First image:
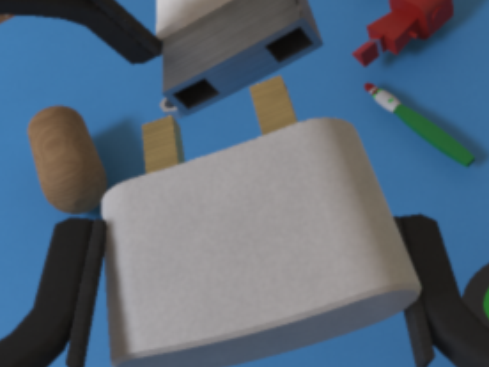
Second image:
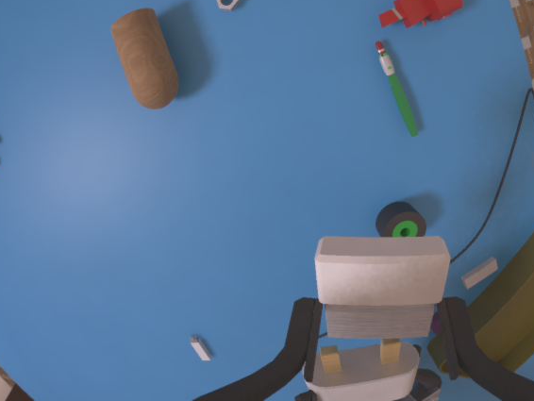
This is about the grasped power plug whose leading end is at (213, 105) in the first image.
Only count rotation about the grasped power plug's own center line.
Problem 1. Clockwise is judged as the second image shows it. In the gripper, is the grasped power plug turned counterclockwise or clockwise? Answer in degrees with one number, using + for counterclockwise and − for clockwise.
-21
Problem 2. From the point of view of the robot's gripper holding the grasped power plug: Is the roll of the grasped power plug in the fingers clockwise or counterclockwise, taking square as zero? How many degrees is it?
Counterclockwise, 21°
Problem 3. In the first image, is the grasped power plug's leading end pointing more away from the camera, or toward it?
Away
